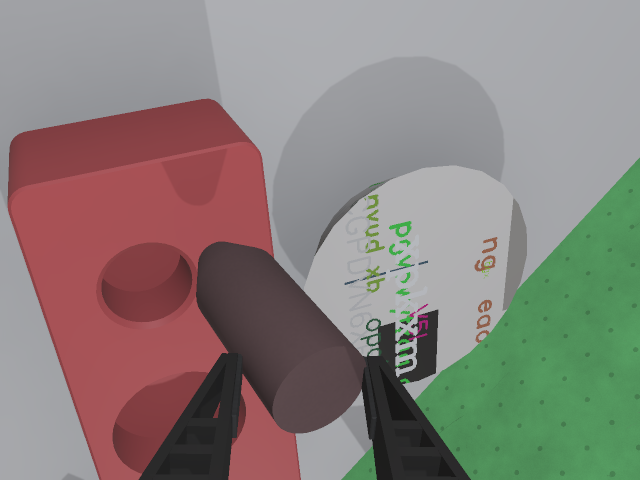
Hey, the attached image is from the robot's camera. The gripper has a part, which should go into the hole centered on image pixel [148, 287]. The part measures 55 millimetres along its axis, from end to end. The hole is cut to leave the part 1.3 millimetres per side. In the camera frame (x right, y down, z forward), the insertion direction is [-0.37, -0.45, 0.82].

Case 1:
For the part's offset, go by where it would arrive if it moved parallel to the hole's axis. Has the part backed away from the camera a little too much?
No

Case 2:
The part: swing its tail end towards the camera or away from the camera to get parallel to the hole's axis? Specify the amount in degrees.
Towards, 5.7°

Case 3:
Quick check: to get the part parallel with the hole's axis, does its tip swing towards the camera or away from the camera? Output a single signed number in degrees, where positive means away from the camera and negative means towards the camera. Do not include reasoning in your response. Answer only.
5.7

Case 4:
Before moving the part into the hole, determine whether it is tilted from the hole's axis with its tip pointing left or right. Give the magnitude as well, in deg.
Left, 7.5°

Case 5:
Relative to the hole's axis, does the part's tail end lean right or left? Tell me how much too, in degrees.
Right, 7.5°
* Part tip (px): (217, 259)
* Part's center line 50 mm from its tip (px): (309, 375)
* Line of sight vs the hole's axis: 31.8°
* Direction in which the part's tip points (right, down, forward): [-0.50, -0.47, 0.73]
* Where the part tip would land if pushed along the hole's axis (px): (207, 240)
